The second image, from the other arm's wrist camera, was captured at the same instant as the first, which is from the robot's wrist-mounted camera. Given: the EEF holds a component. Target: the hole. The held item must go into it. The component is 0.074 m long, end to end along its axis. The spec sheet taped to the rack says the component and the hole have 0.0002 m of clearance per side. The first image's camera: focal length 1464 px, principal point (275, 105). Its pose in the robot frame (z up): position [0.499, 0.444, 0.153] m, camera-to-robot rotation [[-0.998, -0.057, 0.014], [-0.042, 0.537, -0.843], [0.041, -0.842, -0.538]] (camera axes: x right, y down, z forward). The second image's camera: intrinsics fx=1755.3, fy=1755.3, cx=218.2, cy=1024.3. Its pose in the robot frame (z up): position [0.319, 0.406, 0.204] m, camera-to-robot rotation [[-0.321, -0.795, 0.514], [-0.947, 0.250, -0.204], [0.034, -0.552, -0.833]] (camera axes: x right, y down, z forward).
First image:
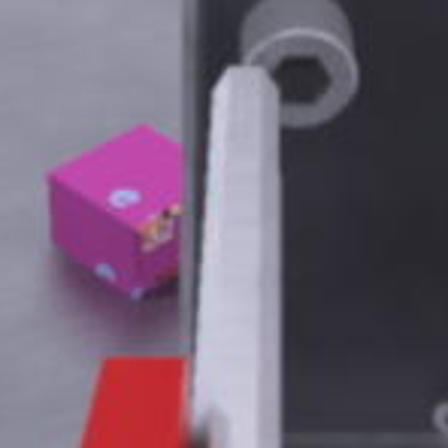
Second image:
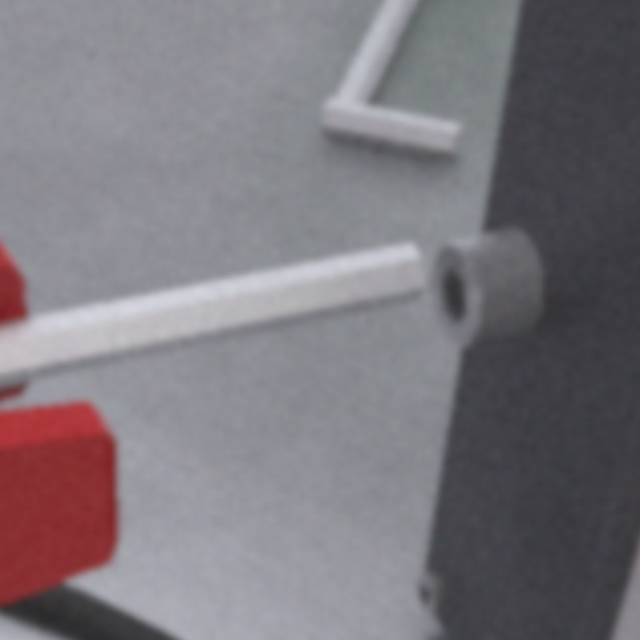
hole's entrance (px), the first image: (299, 81)
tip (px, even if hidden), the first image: (246, 88)
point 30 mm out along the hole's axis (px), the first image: (316, 253)
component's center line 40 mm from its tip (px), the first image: (238, 339)
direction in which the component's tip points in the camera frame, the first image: [0.00, -0.54, 0.84]
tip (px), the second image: (417, 271)
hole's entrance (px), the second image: (453, 296)
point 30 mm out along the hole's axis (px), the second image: (237, 347)
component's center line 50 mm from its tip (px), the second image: (45, 346)
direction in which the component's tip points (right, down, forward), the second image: [0.93, -0.28, 0.23]
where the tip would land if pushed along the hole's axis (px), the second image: (433, 267)
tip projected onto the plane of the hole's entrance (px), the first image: (245, 77)
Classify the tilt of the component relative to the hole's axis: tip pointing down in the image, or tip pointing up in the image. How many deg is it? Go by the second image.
down, 1 degree
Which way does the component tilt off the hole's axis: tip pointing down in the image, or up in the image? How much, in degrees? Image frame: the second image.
down, 1 degree
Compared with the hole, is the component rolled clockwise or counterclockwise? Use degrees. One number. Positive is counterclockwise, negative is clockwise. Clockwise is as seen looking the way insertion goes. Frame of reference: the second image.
2
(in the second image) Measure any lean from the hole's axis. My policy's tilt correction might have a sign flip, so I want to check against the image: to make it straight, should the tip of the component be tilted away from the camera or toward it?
The tip should be tilted away from the camera.
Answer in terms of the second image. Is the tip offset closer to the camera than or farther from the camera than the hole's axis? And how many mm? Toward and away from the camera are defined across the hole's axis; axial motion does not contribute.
farther, 4.4 mm
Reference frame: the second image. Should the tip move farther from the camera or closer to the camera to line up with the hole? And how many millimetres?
closer, 4.4 mm
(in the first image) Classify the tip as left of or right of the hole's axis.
left
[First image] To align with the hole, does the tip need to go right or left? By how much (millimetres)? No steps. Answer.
right, 5.8 mm
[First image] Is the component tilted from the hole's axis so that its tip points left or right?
right
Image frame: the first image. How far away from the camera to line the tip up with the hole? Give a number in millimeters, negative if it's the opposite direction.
0.9
